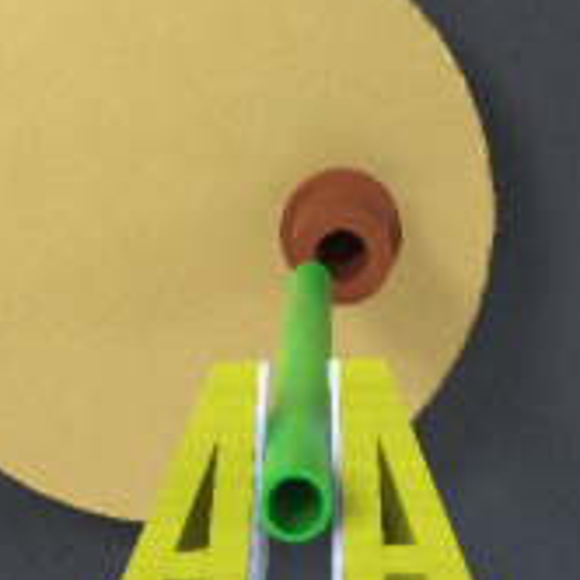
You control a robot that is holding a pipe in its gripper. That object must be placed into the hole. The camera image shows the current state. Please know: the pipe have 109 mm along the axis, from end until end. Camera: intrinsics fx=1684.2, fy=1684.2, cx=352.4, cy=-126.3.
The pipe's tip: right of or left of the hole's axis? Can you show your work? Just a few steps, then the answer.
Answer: Tip at (311, 283), hole at (341, 256)
Gap along the axis ≈ 6.5 mm
Pushed straight in, it lands at (311, 271)
Its miss has a component of 29.5 px left
Scale that way ≈ 6.6 px/mm
Offset = 29.5 / 6.6 = 4.5 mm
Answer: left
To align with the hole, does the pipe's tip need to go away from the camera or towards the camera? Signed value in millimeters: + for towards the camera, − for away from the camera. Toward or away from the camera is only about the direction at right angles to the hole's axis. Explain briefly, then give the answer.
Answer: Tip at (311, 283), hole at (341, 256)
Gap along the axis ≈ 6.5 mm
Pushed straight in, it lands at (311, 271)
Its miss has a component of 15.3 px away from the camera
Scale that way ≈ 6.54 px/mm
Offset = 15.3 / 6.54 = 2.3 mm
Answer: 2.3
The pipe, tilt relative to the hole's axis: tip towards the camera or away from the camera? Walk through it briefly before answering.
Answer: If it were straight, the pipe would be seen about 16° from end-on
It's seen about 10° from end-on
Its rear end leans 16 - 10 = 6° towards the camera, so its tip points away from the camera
Answer: away
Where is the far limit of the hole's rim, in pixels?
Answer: (341, 282)
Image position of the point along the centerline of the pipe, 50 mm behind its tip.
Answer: (305, 355)
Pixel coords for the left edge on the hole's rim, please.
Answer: (314, 255)
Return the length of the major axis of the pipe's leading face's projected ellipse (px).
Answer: 43 px
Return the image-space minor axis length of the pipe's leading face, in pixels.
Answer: 42 px
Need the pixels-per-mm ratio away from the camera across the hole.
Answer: 6.5
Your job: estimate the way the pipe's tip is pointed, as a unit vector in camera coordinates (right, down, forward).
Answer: [-0.01, 0.07, 1.00]
